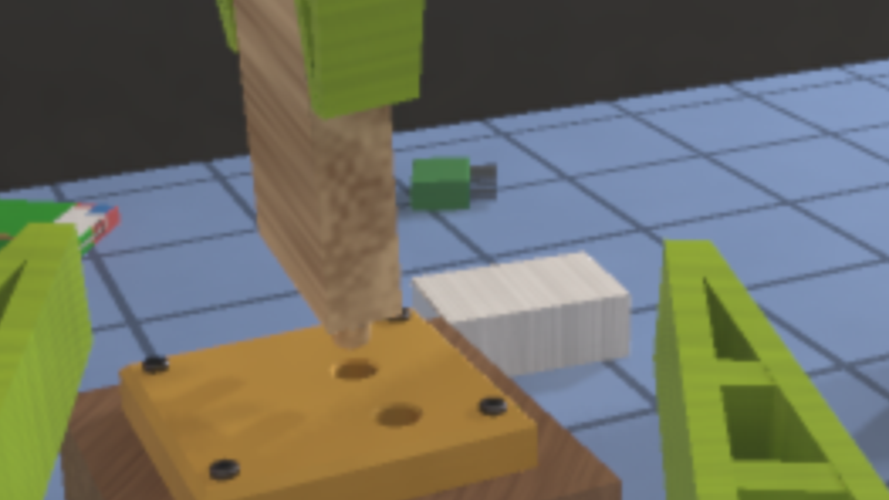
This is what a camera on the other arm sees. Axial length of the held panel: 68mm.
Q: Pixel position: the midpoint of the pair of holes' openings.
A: [375, 390]
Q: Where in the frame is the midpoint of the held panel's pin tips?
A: [331, 312]
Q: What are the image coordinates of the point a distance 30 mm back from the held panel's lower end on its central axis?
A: [318, 162]
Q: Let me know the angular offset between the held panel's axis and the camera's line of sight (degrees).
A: 56°
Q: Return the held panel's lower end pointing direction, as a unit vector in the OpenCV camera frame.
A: [0.03, 0.87, 0.48]
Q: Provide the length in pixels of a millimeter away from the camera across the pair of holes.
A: 2.7
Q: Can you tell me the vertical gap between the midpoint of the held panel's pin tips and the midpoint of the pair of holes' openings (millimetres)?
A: 10 mm
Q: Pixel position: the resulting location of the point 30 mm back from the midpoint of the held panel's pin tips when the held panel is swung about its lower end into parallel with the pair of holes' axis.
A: [322, 149]
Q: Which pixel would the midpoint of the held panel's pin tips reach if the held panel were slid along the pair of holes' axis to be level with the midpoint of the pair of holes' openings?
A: [333, 361]
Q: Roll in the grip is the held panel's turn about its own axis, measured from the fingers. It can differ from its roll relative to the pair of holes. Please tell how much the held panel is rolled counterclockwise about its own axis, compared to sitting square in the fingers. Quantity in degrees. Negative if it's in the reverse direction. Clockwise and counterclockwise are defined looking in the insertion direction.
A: 0
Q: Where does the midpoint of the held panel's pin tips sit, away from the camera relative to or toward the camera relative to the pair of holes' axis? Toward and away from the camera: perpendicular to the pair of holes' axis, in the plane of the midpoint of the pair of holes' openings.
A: Away
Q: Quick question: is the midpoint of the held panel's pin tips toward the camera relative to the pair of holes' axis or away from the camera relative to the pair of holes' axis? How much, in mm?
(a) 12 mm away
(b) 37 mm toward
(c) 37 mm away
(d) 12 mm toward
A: a
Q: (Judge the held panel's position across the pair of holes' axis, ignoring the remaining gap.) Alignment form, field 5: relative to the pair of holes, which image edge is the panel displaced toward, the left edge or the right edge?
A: Left edge
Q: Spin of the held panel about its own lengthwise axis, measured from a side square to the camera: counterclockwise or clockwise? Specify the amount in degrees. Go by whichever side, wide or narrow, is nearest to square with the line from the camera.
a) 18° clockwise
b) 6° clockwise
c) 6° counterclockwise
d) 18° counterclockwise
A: d
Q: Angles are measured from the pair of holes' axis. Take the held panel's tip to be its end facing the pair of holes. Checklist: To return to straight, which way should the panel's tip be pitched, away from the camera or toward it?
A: The tip should be pitched 10° toward the camera.
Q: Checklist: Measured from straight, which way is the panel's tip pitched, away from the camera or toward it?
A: The tip is pitched 10° away from the camera.
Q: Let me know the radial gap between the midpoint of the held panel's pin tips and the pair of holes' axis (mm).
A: 14 mm
